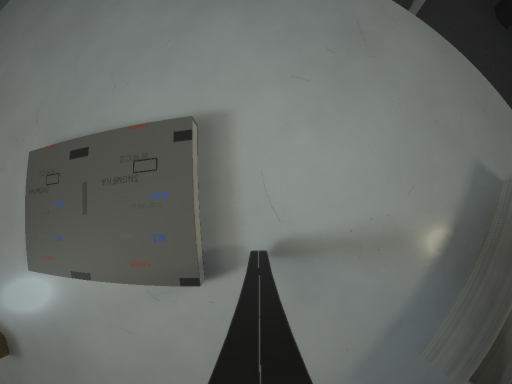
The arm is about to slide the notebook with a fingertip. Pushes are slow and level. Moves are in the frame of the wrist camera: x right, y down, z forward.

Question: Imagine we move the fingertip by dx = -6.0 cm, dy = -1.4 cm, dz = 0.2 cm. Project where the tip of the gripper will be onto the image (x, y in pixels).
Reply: (145, 224)

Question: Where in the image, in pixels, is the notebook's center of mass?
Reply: (91, 206)

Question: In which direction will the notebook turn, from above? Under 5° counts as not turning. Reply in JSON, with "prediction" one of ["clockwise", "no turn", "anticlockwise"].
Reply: {"prediction": "no turn"}
